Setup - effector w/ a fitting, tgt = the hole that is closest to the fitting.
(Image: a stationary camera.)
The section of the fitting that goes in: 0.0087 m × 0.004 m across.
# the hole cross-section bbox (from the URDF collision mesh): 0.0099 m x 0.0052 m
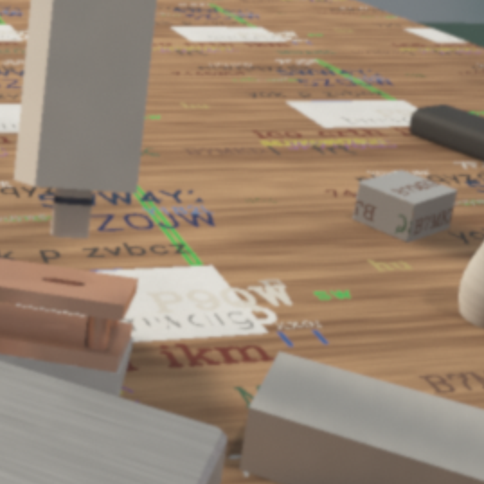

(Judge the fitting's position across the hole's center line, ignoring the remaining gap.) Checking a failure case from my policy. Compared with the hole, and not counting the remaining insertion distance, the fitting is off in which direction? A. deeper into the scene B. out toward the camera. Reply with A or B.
B
